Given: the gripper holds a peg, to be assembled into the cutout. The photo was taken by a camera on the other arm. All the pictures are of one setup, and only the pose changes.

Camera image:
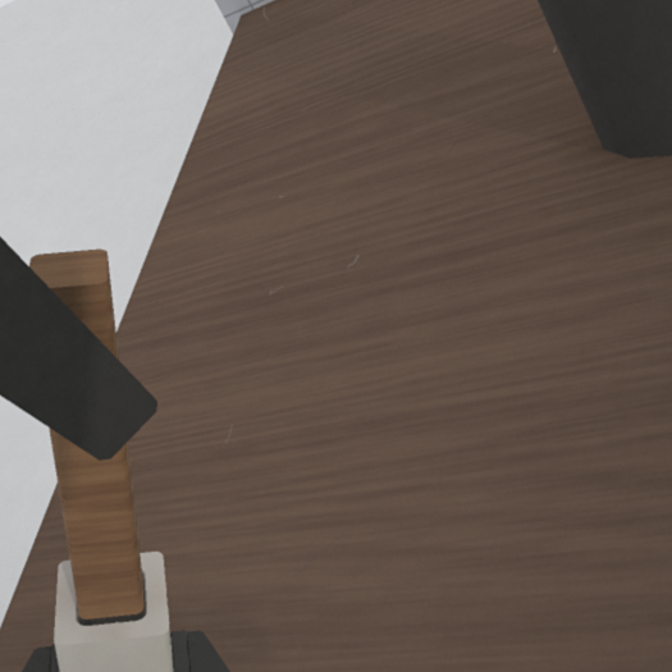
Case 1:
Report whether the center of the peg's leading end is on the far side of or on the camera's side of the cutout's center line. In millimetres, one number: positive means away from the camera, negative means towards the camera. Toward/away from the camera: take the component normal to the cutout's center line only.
0
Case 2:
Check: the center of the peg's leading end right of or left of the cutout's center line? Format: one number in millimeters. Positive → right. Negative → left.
0

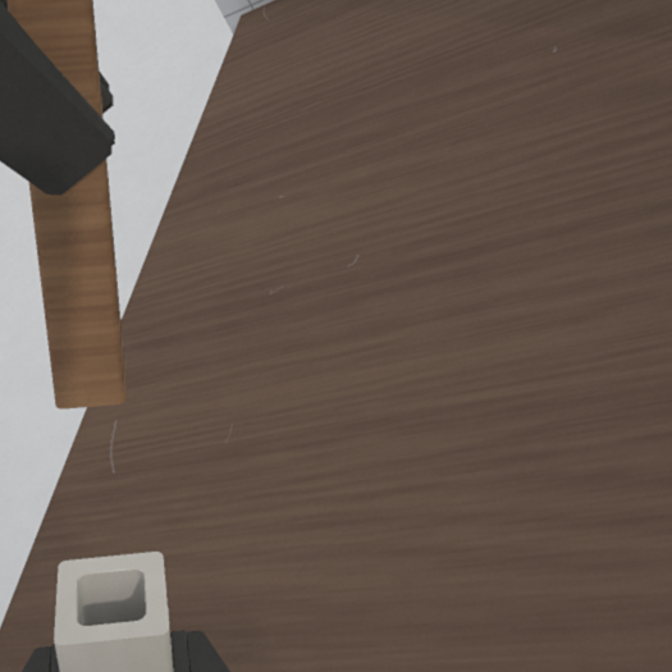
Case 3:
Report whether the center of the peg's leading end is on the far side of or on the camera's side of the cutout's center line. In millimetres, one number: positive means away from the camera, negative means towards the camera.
5
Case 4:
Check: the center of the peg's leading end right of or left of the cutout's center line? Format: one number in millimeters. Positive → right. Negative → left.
1

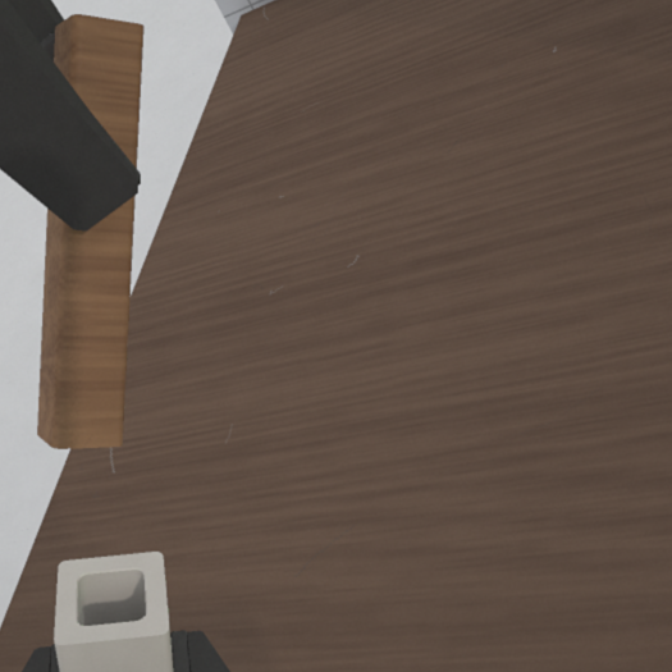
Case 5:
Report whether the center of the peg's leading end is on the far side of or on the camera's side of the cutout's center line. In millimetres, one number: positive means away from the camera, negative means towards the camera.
-1
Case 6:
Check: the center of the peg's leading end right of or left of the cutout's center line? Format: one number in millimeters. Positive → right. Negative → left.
-1

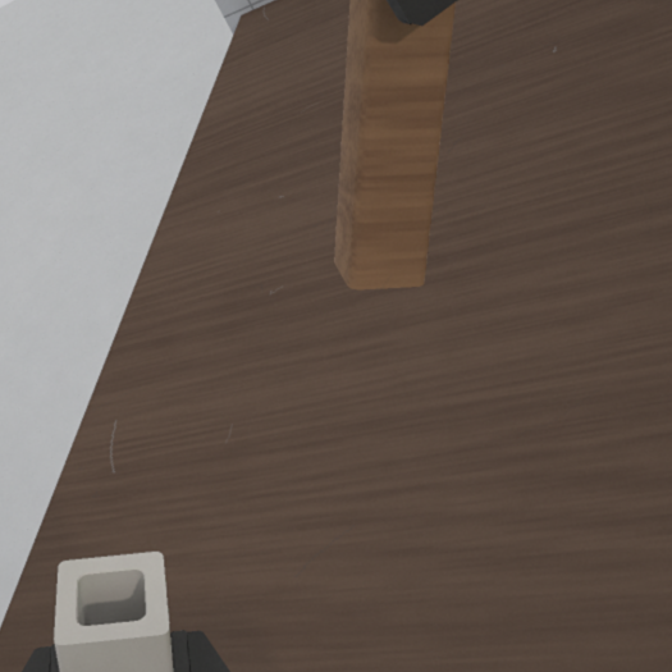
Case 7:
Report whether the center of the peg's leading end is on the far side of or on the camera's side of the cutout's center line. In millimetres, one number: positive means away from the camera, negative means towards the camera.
4
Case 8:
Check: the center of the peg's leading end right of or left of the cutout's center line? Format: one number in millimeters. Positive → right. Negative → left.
30

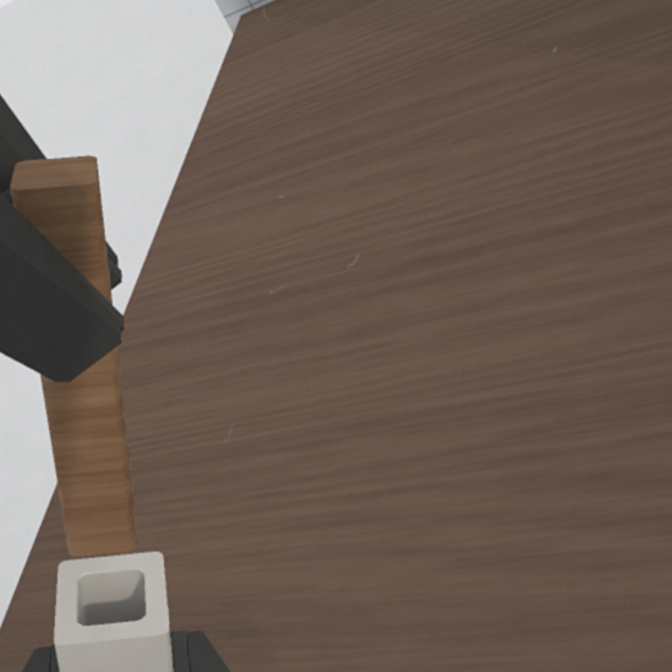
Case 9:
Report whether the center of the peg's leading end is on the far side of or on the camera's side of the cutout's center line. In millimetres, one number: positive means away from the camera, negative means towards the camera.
0
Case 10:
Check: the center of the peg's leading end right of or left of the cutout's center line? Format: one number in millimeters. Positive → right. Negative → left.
0

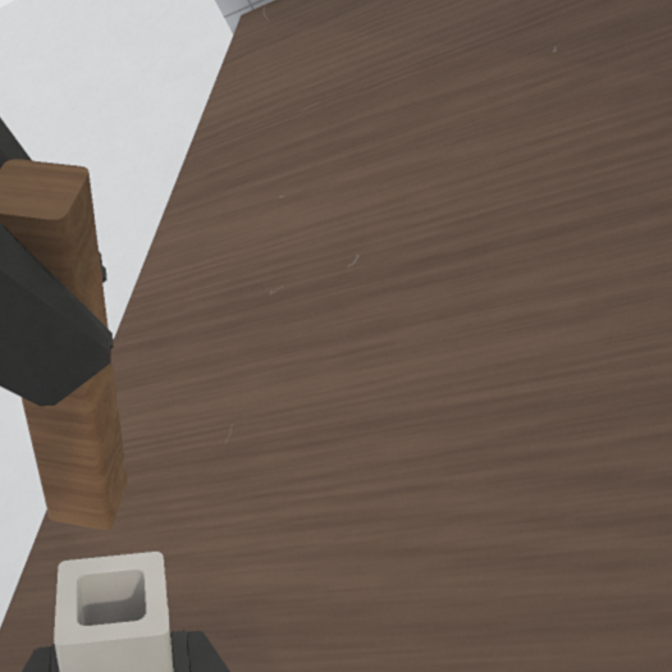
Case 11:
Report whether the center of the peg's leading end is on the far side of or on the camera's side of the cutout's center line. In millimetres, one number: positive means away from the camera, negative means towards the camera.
2
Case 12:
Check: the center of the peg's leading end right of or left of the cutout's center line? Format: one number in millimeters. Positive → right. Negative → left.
-1

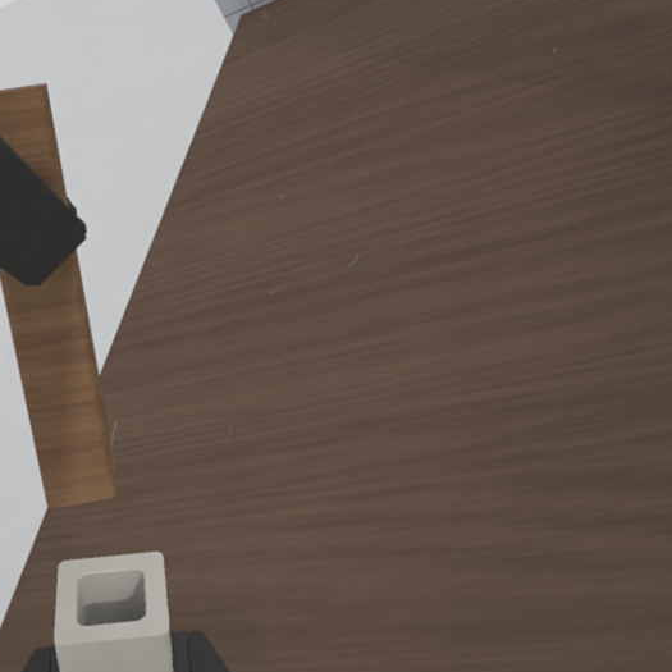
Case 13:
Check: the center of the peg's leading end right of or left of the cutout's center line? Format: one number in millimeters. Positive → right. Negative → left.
-2

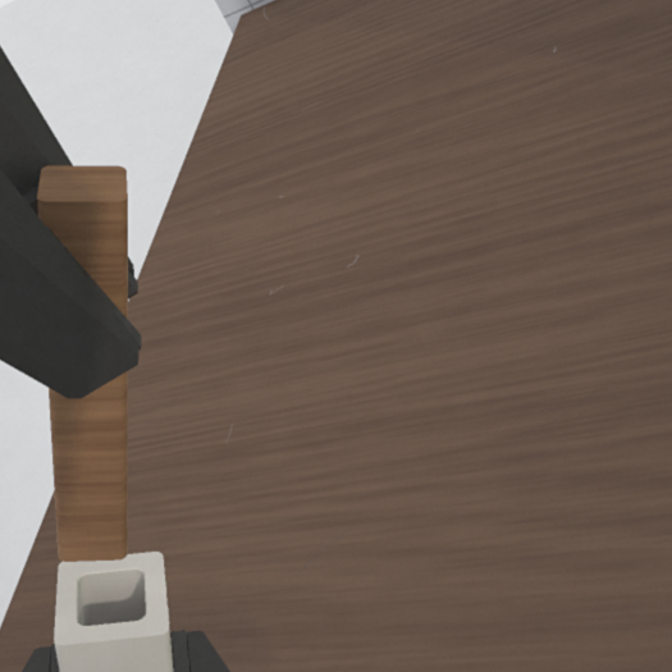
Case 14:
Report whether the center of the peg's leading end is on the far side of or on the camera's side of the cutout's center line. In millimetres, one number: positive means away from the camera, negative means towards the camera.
-1
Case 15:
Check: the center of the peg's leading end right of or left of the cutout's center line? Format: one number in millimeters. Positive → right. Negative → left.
-1
